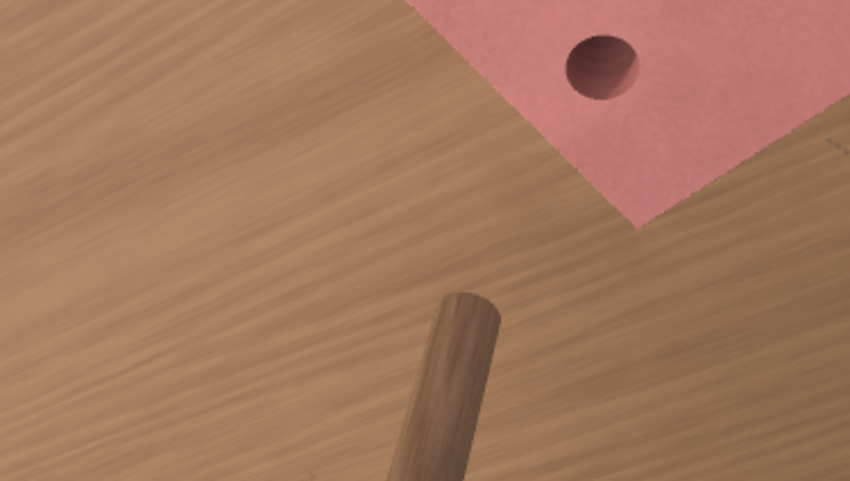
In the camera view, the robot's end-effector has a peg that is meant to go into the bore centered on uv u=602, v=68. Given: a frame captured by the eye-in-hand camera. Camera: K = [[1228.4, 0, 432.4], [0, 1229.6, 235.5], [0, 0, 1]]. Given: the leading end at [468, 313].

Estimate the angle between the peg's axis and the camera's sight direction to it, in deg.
46.9°

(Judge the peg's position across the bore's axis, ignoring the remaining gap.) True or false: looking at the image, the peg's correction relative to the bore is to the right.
True

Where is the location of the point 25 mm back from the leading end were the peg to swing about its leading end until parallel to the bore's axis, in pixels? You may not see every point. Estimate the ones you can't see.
[456, 455]

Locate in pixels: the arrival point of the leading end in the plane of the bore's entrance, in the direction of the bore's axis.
[472, 271]

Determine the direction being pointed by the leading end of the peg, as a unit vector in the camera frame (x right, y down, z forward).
[0.21, -0.66, 0.72]

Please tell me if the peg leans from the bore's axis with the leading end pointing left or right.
Right

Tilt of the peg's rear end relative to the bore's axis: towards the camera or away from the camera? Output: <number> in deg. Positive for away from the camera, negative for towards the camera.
4.6

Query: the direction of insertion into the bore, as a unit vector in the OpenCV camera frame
[0.08, -0.61, 0.79]

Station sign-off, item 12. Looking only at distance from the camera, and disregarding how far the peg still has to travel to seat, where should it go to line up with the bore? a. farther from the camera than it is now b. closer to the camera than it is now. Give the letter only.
b

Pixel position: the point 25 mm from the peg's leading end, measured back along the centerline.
[429, 463]

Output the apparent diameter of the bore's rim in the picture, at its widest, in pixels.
74 px

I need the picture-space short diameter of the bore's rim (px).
64 px

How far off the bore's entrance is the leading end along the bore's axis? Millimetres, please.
8.7 mm

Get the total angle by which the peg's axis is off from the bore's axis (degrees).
8.6°
